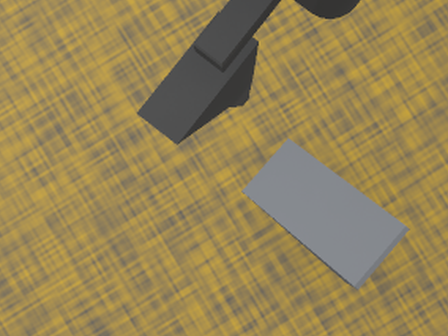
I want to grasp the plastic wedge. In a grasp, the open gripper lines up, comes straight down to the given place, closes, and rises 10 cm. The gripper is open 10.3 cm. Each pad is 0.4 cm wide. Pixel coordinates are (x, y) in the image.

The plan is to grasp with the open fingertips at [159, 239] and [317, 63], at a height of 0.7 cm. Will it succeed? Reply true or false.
false
